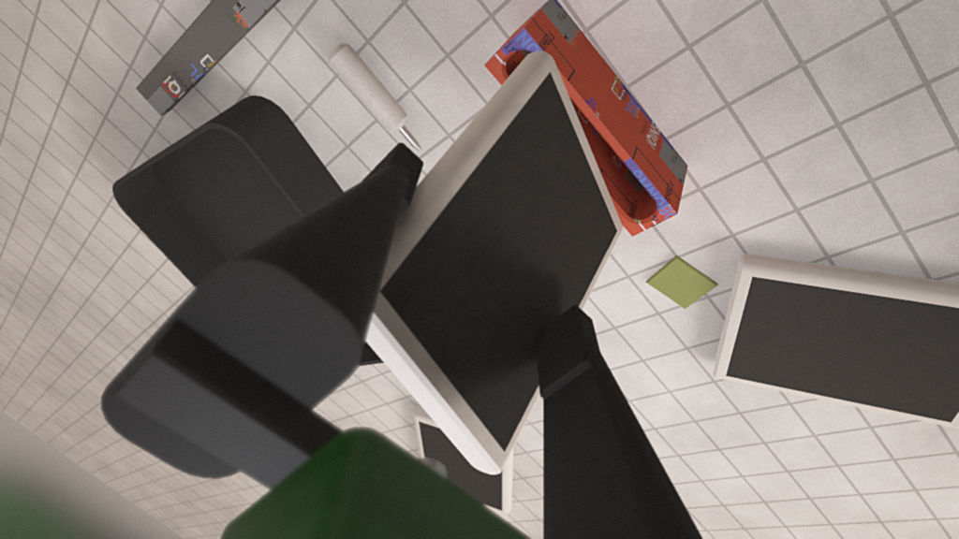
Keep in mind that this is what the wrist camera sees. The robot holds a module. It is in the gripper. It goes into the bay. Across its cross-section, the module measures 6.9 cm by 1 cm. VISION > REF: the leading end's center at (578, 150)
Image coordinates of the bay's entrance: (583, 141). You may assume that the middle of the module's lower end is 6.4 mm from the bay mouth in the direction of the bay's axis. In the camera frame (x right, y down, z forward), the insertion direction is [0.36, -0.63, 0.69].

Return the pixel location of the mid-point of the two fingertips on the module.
(483, 256)

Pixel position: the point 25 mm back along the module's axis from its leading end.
(546, 201)

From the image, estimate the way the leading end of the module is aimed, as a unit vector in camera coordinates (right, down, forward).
[0.47, -0.70, 0.54]

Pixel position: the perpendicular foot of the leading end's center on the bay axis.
(578, 151)

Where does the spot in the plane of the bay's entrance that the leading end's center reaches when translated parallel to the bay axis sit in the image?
(583, 141)

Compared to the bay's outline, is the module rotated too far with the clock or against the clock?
with

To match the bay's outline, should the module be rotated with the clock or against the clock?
against

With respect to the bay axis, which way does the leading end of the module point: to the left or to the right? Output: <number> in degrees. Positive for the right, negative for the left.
4

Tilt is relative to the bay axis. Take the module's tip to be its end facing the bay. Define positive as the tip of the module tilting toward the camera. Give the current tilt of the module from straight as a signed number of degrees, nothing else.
11

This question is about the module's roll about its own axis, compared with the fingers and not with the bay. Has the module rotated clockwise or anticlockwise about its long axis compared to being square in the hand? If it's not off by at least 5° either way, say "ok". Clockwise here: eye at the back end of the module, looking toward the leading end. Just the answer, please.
Clockwise
